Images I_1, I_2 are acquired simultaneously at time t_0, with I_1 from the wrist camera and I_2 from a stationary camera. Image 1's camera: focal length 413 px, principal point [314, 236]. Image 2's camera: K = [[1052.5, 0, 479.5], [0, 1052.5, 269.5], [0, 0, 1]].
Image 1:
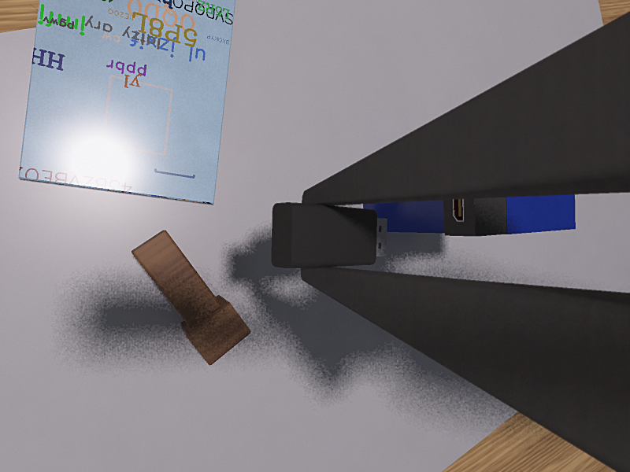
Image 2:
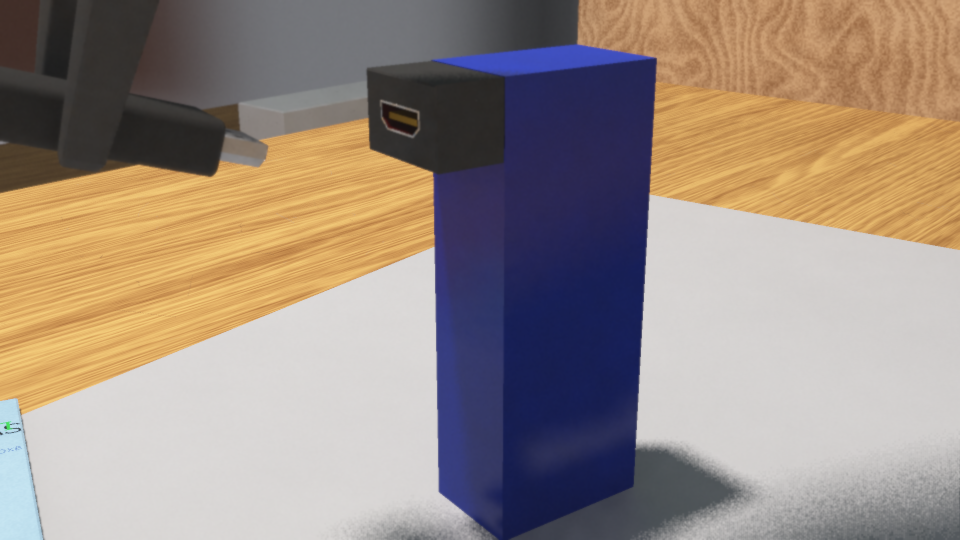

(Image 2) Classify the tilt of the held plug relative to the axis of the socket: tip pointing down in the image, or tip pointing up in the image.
down
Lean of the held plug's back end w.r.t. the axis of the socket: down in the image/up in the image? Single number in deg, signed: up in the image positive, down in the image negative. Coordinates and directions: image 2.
18
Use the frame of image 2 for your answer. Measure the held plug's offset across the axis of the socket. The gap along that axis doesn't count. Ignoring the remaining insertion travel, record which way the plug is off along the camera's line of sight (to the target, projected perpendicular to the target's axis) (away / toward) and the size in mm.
Toward, 11.9 mm
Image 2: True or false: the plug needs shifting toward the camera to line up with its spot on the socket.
False
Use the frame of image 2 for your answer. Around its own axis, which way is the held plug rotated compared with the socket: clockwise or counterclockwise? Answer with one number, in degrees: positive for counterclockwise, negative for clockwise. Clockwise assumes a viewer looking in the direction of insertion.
0
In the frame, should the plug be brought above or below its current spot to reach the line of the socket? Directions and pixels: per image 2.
Above
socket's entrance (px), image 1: [458, 202]
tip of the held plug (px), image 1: [382, 237]
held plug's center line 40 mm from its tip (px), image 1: [301, 235]
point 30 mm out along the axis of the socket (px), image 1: [398, 204]
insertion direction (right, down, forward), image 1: [0.91, -0.06, 0.41]
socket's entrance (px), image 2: [399, 119]
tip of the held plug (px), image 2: [253, 150]
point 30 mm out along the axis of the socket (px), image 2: [269, 137]
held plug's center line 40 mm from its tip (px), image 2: [19, 106]
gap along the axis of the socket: 38.6 mm
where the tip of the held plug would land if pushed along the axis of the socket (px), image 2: [430, 124]
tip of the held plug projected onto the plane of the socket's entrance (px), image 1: [460, 231]
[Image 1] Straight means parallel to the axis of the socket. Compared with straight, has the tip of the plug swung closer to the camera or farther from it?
farther
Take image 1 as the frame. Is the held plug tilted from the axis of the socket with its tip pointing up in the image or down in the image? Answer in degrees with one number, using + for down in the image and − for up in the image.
4
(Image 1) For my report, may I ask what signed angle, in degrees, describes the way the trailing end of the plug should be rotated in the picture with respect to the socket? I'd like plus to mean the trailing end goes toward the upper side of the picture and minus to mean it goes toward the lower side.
-4°
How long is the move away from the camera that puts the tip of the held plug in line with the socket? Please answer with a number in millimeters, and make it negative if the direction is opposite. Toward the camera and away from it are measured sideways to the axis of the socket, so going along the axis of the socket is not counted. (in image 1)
0.8
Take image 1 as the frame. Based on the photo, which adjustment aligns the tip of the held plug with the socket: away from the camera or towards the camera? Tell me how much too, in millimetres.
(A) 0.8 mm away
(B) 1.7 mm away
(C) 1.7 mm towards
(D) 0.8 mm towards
A
